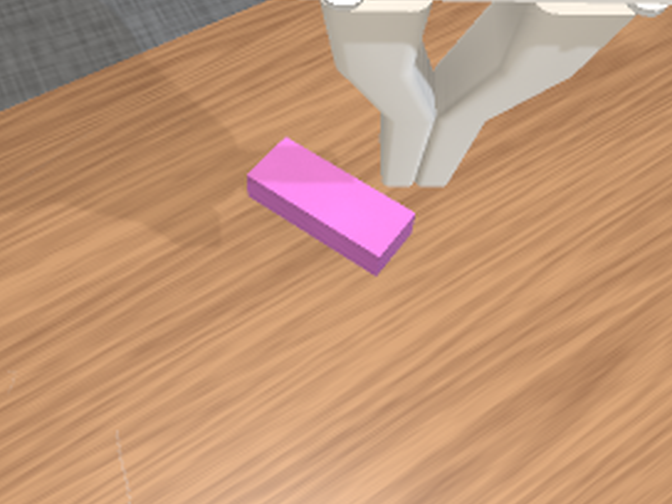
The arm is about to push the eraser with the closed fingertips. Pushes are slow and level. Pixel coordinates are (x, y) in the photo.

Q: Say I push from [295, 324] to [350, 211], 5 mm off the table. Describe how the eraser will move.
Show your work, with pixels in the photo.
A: In the photo, it goes mostly up.
The center of mass is at [329, 204].
The push's line passes right of the center of mass.
Pushing up, right of the center of mass, turns it counterclockwise.
Answer: It slides, and turns counterclockwise by about 35° (seen from above).
